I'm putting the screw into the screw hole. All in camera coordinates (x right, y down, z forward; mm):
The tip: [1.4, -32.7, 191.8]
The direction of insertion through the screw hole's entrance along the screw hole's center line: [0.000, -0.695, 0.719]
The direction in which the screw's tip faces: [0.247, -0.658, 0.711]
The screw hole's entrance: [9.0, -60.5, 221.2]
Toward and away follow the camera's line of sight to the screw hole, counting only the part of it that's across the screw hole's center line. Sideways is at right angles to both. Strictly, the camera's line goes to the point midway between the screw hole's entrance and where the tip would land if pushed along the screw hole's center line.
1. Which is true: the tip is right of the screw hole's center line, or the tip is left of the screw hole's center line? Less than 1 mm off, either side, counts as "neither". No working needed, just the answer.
left
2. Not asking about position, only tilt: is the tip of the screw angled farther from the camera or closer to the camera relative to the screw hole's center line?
farther
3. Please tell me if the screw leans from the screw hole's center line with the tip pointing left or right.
right
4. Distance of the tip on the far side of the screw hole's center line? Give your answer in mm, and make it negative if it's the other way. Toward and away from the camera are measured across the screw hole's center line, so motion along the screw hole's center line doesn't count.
-0.8
